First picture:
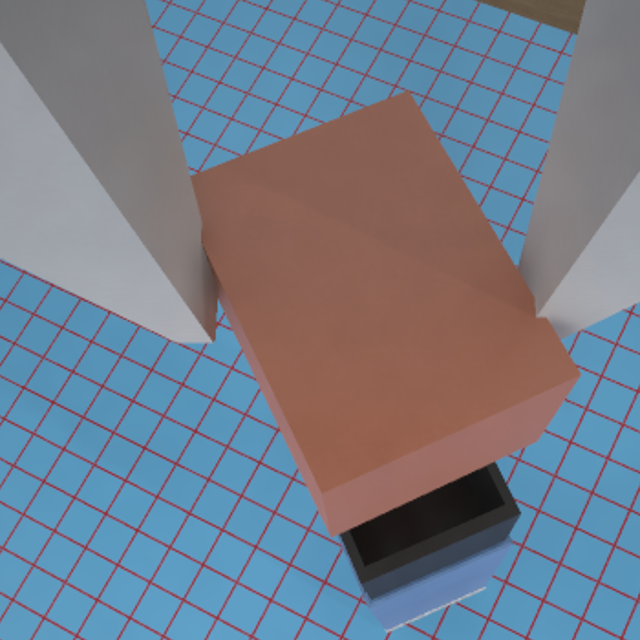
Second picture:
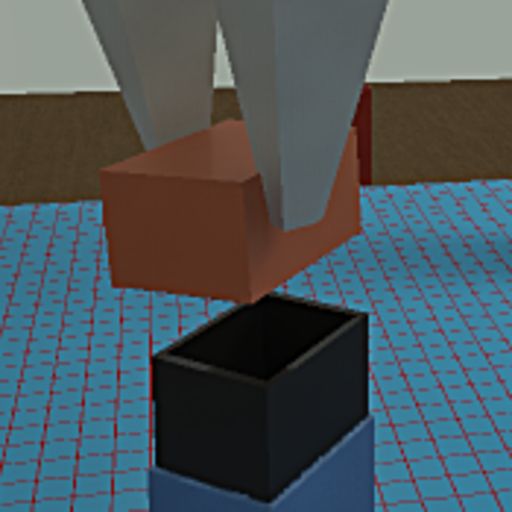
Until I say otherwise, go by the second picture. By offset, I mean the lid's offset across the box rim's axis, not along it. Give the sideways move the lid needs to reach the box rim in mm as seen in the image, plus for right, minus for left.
+4.1 mm
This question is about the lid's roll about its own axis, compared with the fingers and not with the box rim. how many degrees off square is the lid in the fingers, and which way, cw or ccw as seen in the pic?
26° ccw
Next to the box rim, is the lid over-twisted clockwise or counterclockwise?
counterclockwise
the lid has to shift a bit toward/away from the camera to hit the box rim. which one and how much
away, 5.5 mm
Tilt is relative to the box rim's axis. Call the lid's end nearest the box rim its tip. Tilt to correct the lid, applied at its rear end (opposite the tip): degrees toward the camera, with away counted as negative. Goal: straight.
3°
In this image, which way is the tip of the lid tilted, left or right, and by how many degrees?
Right, 4 degrees
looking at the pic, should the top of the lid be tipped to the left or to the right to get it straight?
right
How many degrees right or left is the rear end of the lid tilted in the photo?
4° left.
